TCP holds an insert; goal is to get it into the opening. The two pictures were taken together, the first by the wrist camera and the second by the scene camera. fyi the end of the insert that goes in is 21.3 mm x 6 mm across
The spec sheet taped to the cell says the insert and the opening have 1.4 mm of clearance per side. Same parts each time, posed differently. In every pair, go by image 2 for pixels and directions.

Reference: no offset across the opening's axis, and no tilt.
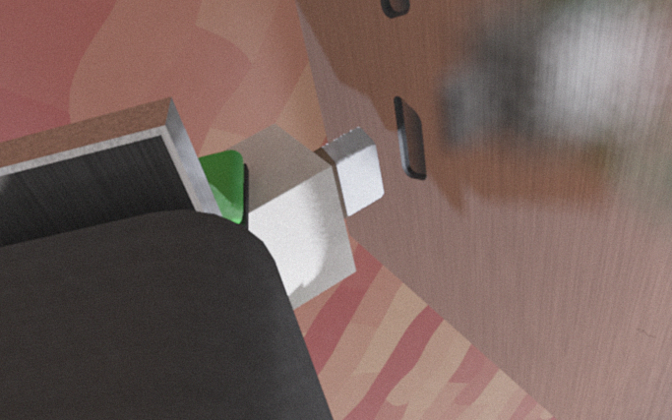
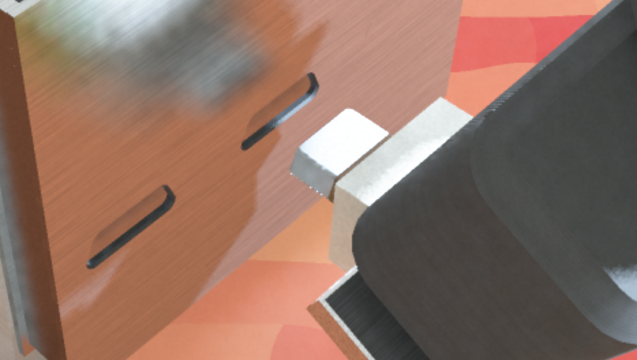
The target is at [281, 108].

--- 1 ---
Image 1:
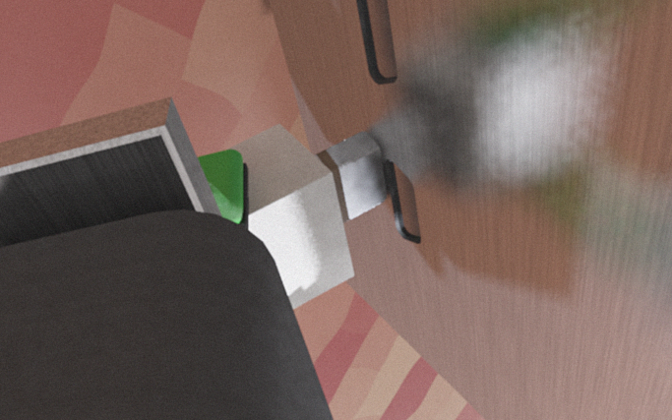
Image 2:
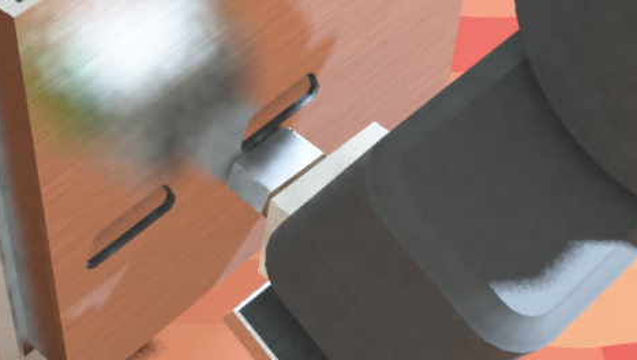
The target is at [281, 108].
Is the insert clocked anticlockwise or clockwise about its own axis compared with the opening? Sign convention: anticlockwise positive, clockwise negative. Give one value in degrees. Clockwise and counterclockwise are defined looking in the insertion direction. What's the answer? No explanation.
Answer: -3.1
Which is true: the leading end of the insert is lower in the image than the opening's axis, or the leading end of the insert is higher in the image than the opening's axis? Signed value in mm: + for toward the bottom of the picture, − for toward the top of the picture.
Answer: 11
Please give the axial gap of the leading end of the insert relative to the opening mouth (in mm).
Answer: 0 mm

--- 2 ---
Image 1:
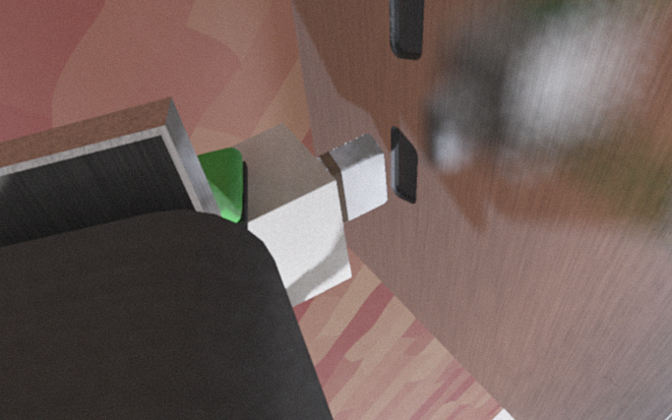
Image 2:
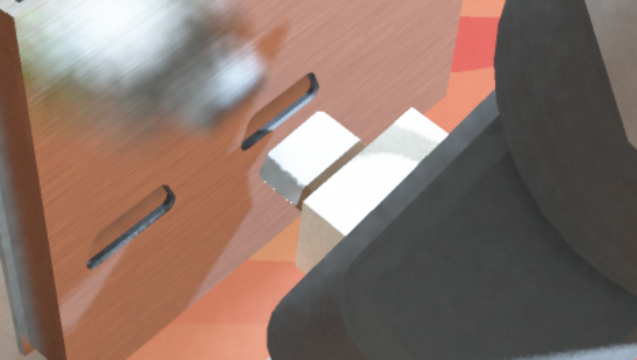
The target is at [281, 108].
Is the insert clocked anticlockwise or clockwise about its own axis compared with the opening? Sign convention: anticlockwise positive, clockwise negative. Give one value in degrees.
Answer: 4.1
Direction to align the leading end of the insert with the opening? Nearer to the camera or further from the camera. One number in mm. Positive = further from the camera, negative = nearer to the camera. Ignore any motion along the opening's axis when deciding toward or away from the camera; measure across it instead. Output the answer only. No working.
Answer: 4
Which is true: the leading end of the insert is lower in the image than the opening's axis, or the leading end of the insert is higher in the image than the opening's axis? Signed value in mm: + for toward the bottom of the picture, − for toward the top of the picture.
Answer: 4
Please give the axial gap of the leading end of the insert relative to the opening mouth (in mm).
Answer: 8 mm

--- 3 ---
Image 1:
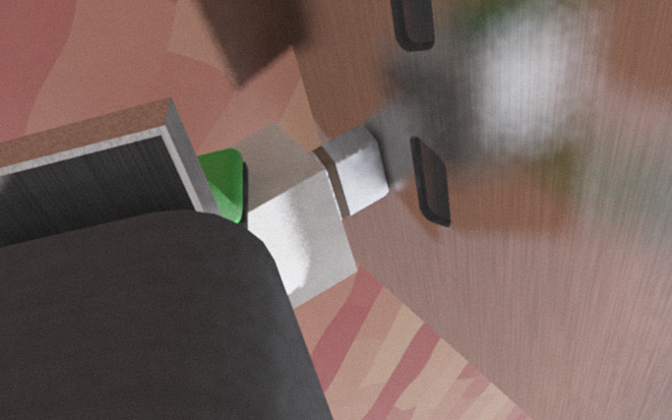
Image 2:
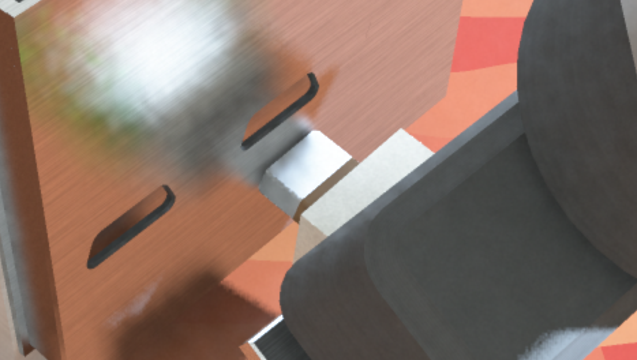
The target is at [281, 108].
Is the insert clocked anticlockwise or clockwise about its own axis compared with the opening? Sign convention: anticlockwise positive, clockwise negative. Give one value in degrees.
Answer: 2.8
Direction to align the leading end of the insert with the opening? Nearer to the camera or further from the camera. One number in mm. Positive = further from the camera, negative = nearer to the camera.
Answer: -17
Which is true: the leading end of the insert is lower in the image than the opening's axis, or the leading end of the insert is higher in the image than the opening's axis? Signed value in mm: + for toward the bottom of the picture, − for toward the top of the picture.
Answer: 8
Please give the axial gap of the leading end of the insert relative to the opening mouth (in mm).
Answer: 0 mm

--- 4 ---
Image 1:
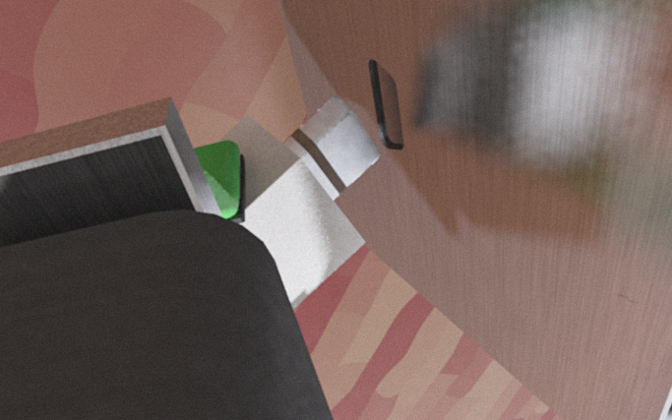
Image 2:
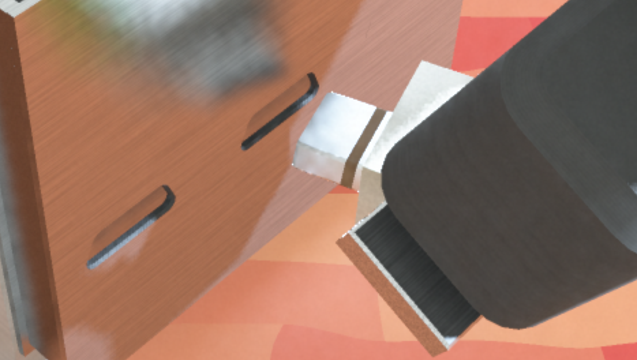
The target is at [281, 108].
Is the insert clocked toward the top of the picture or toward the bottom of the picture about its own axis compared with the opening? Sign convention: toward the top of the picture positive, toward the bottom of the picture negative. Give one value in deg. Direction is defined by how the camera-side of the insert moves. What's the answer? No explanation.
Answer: 0.0
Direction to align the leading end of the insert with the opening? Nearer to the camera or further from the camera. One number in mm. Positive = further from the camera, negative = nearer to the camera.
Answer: 2
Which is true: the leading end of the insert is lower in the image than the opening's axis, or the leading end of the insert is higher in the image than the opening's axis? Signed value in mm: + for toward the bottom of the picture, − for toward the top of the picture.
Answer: -1
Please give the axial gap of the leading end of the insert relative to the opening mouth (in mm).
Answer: 9 mm
